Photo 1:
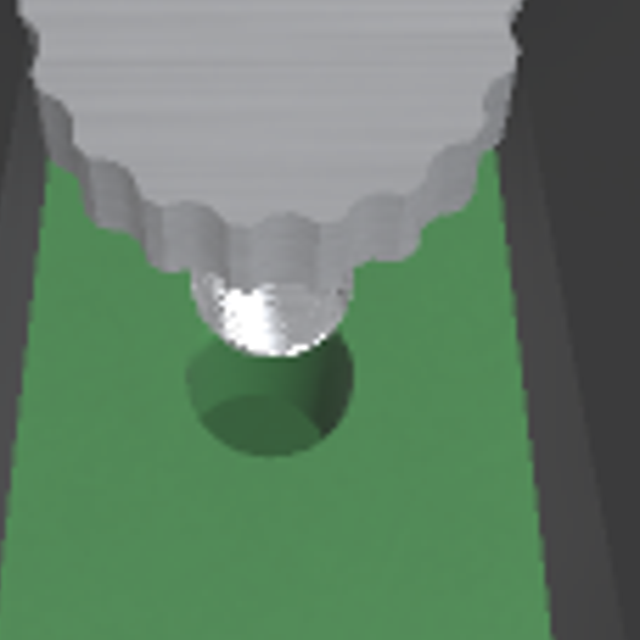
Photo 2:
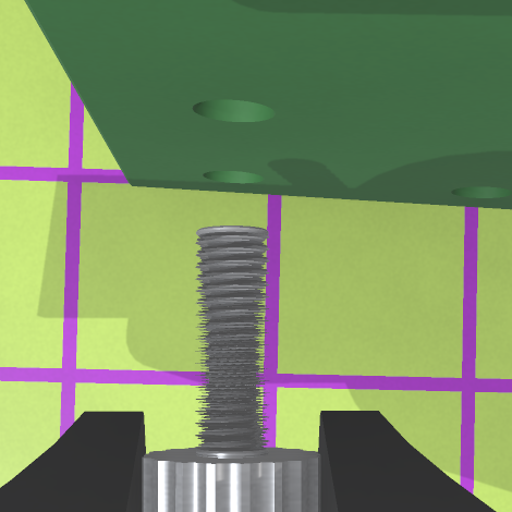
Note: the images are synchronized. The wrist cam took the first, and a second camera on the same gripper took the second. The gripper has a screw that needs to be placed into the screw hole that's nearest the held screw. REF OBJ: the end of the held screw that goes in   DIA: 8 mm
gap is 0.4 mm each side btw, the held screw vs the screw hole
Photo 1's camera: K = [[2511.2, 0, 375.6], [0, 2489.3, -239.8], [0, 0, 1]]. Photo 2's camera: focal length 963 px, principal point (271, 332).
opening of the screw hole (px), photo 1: (270, 375)
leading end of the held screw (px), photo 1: (273, 281)
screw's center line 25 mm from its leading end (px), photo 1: (273, 56)
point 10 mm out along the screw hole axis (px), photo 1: (281, 308)
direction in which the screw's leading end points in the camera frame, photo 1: [-0.03, 0.54, 0.84]
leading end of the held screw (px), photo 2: (232, 230)
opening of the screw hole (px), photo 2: (233, 111)
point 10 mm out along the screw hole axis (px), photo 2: (228, 204)
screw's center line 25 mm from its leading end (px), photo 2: (232, 466)
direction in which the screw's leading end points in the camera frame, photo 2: [0.00, -1.00, 0.03]
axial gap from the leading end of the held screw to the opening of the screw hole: 13 mm
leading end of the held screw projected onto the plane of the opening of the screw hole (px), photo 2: (239, 112)
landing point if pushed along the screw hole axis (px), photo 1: (259, 367)
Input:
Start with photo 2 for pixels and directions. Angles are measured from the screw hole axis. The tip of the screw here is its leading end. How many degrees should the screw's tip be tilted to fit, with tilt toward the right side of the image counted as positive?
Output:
3°
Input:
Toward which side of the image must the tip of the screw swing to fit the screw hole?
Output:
Right
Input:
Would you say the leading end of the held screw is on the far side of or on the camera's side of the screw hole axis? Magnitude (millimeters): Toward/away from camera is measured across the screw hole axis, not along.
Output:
0 mm
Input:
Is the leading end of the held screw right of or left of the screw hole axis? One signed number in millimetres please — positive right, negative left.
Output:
1
